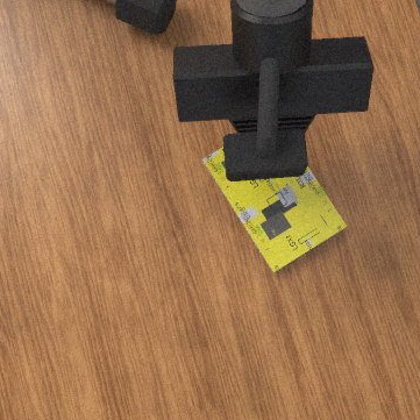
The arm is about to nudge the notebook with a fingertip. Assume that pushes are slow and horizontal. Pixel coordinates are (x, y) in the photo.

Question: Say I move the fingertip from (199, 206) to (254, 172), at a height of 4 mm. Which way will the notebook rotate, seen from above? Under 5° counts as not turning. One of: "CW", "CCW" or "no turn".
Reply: CW
